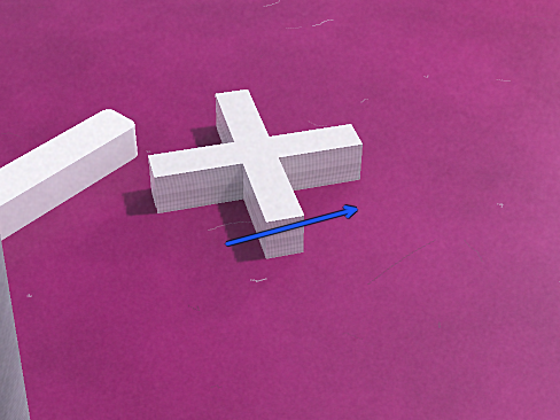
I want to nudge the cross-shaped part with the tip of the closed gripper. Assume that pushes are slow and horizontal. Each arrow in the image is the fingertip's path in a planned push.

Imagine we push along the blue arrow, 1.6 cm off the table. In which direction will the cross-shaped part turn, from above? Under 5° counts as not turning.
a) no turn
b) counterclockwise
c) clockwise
b

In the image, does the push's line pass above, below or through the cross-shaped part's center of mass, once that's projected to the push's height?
Below it

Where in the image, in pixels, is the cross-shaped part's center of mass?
(256, 167)

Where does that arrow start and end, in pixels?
From (227, 243) to (355, 209)
